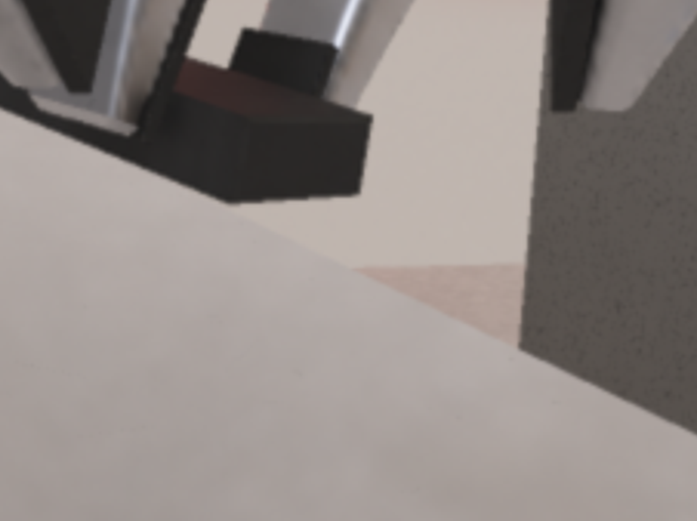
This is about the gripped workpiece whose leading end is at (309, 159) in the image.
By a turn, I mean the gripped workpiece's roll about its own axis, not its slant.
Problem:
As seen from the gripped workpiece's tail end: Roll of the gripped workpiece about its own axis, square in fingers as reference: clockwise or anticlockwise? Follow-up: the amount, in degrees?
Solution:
clockwise, 16.9°
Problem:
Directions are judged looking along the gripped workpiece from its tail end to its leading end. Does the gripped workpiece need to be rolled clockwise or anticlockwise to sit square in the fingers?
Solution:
anticlockwise
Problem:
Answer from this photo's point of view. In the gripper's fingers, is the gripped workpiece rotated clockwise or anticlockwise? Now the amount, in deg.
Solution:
anticlockwise, 16.9°
